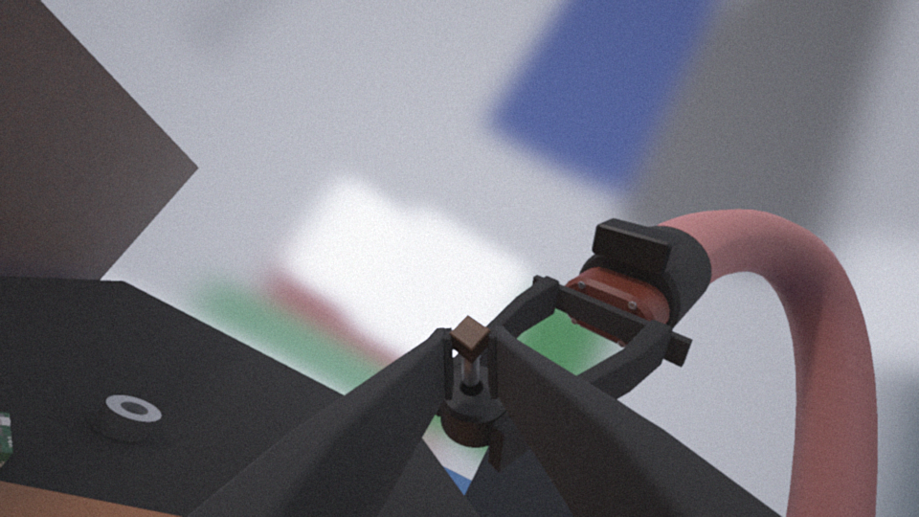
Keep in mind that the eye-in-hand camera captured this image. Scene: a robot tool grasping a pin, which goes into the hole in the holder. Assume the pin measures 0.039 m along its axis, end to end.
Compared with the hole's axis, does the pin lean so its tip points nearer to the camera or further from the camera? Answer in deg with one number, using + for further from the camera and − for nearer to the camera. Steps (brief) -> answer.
If it were straight, the pin would be seen about 44° from end-on
It's seen about 24° from end-on
Its back end leans 44 - 24 = 20° nearer to the camera, so its tip points further from the camera
Final answer: +20

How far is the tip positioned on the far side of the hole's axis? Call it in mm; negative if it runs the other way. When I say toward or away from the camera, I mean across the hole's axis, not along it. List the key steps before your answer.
Tip at (470, 377), hole at (471, 386)
Gap along the axis ≈ 2.5 mm
Pushed straight in, it lands at (470, 382)
Its miss has a component of 4.4 px further from the camera
Scale that way ≈ 1.78 px/mm
Offset = 4.4 / 1.78 = 2.5 mm
Final answer: +2.5

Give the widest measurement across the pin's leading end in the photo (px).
17 px

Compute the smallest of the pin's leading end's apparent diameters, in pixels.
16 px

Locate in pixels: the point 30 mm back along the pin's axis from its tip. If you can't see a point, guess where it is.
(470, 344)

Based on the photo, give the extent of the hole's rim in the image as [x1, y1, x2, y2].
[460, 378, 482, 395]

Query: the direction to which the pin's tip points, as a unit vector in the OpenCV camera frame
[0.03, 0.66, 0.75]

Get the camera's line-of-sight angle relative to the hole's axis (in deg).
43°

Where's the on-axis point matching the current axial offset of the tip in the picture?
(471, 382)

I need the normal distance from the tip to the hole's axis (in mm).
2.5 mm
